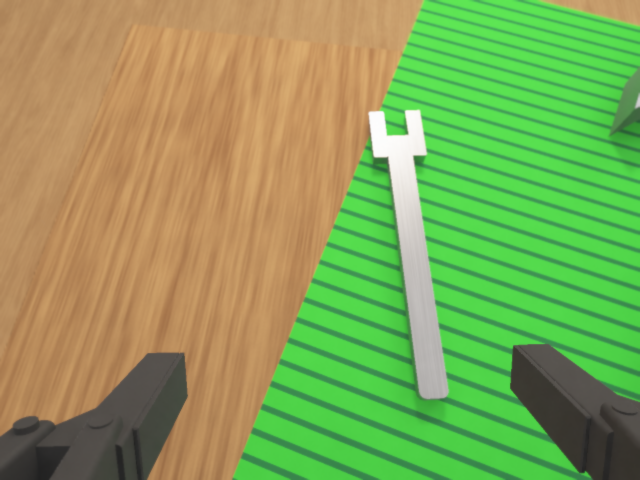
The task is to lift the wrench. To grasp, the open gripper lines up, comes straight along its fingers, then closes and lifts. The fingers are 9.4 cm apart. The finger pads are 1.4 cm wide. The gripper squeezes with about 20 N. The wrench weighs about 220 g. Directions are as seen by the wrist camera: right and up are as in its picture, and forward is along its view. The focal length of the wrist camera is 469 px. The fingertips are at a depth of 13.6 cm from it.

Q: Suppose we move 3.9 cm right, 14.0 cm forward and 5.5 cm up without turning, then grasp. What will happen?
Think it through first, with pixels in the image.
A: Open fingertips: [320, 212] and [480, 210]
Their height above the table: 1.4 cm
Way in: clear.
Between the pads: nothing. They close 0.2 cm short of it.
Answer: The fingers miss it, and close on air.
